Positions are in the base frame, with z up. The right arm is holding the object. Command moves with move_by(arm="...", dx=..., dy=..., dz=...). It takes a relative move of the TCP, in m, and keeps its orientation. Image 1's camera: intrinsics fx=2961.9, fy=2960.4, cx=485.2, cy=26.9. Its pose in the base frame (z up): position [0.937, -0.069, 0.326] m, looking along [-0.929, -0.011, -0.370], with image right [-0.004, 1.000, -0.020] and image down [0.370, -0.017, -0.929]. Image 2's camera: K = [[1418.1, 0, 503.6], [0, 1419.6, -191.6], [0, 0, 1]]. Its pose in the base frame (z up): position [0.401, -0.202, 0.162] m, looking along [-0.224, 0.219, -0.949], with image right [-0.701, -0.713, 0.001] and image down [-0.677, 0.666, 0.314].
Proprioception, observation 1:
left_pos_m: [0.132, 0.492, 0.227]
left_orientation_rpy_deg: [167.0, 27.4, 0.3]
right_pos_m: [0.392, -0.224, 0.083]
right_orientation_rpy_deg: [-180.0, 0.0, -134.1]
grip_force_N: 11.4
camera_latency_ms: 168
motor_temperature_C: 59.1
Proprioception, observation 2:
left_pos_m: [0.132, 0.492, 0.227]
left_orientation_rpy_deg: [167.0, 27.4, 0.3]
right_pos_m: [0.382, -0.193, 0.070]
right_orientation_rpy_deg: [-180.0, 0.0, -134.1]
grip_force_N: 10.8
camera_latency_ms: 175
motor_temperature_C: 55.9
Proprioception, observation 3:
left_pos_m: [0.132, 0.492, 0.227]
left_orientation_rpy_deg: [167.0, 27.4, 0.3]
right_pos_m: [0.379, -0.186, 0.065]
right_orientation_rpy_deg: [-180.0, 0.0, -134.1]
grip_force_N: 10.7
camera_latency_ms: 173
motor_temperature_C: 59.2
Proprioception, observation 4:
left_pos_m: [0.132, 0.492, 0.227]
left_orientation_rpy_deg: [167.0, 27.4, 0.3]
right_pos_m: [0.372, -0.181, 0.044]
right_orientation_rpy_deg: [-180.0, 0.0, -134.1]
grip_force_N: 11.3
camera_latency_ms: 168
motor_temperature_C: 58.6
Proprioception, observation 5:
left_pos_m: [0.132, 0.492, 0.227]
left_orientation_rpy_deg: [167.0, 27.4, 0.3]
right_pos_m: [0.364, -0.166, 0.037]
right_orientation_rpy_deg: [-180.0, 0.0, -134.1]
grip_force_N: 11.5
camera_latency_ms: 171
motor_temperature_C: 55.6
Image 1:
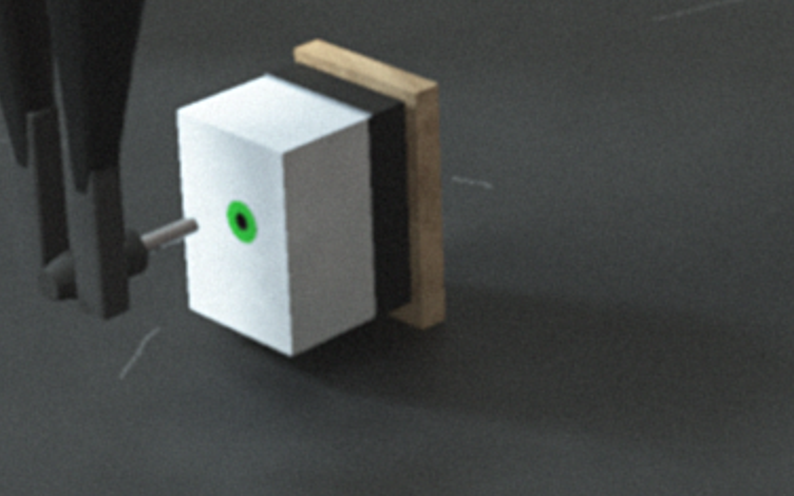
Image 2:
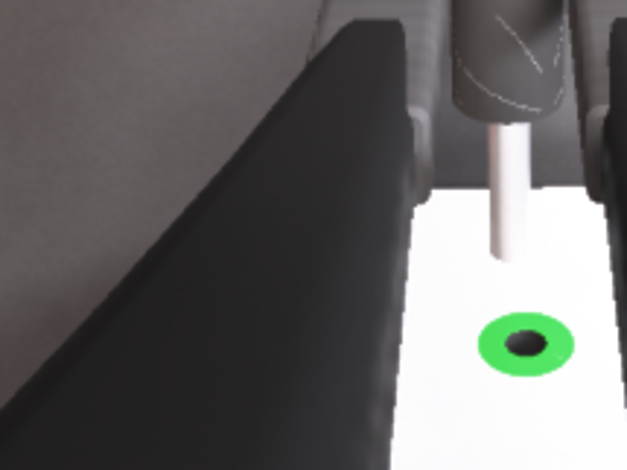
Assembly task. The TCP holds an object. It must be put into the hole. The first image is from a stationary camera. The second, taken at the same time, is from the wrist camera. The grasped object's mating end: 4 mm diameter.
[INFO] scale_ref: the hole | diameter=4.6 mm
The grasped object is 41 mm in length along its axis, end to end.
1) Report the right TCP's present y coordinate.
-0.166
